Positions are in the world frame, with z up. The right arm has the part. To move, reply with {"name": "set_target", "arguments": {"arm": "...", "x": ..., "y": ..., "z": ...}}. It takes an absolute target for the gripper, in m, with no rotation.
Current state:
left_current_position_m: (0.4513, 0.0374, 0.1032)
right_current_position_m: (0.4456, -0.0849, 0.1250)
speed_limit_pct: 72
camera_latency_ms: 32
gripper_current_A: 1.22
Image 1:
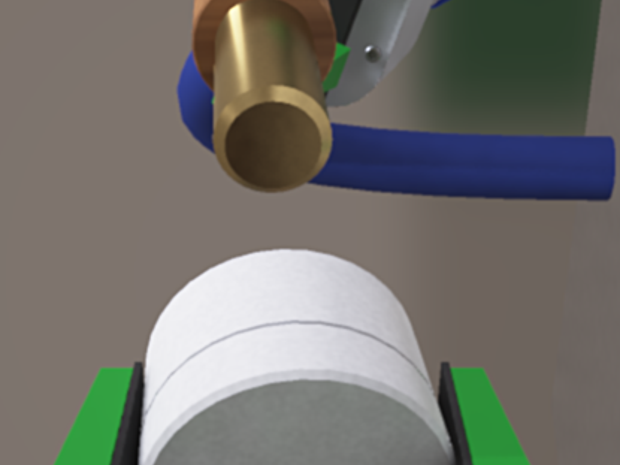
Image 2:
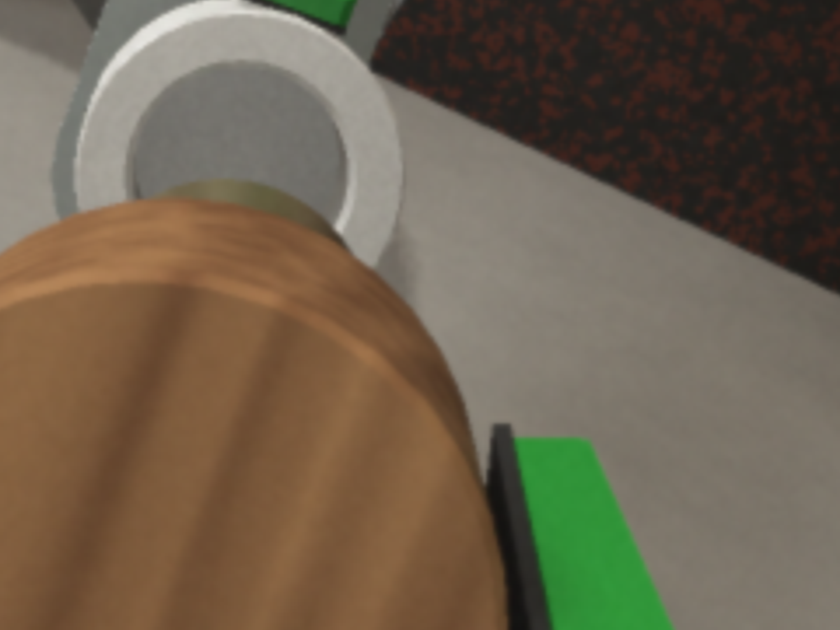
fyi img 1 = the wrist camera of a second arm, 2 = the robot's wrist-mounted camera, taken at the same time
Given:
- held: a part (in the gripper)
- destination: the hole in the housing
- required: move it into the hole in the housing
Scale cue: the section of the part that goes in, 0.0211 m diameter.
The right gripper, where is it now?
(0.4456, -0.0849, 0.1250)
